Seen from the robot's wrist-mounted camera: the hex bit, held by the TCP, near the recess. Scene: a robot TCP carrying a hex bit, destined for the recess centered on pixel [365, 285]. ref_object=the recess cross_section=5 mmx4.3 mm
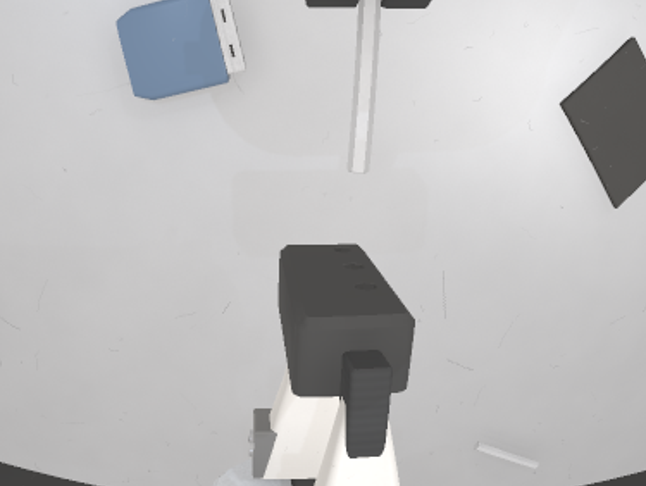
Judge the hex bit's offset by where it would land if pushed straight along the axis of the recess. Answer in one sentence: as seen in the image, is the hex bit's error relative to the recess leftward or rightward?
Its error is leftward.
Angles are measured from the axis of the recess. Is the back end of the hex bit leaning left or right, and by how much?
Right, 3°
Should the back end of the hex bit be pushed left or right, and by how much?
Left, 3°
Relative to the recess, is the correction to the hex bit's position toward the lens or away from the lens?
Away from the lens
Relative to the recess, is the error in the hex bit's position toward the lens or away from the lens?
Toward the lens
